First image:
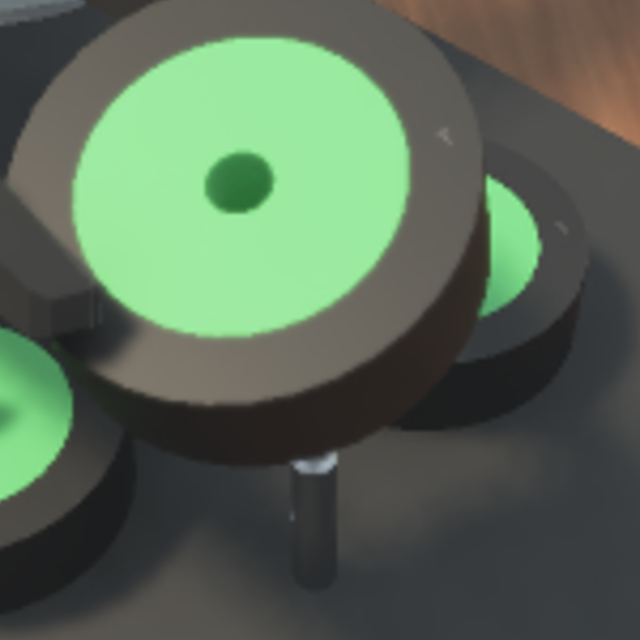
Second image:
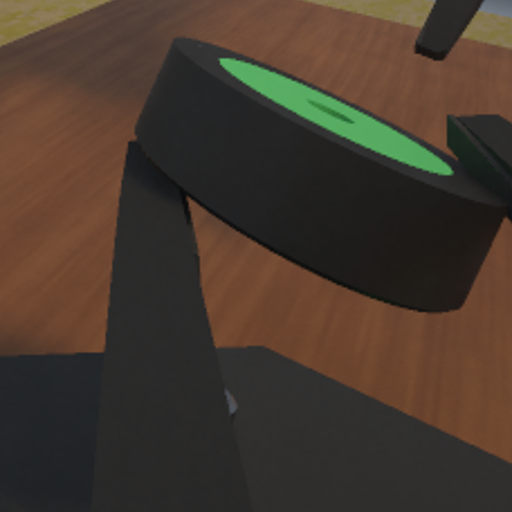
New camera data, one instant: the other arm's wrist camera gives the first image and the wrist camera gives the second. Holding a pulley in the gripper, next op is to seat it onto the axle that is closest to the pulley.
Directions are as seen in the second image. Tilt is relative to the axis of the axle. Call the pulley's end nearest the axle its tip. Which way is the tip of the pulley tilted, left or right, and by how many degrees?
Left, 13 degrees

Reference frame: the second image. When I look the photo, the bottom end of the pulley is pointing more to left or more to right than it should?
left

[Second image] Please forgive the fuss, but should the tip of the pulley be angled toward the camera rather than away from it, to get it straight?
No

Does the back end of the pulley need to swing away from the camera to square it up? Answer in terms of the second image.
No

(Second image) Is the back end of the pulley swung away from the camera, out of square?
Yes

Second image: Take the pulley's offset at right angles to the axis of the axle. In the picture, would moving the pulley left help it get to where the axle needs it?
Yes

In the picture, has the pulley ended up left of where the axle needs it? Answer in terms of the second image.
No
